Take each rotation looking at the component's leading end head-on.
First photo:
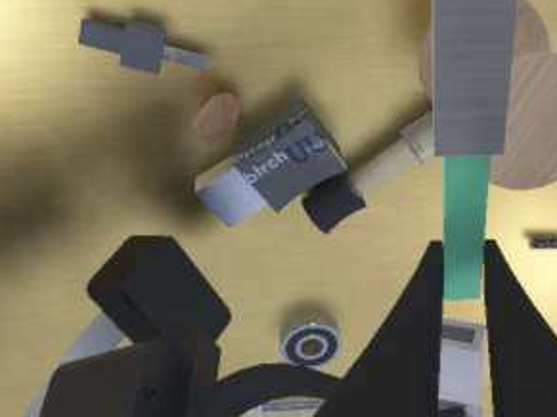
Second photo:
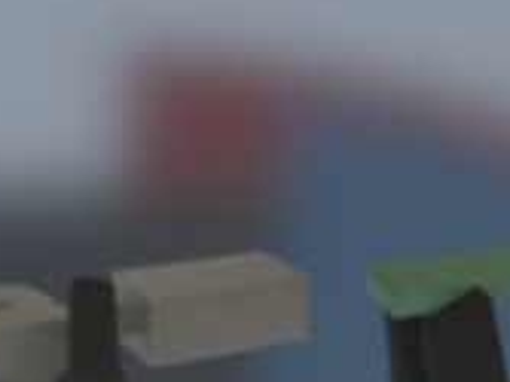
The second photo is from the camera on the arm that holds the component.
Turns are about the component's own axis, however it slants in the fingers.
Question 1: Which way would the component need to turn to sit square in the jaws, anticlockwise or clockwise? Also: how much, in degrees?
anticlockwise, 17°
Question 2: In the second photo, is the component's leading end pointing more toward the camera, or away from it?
away
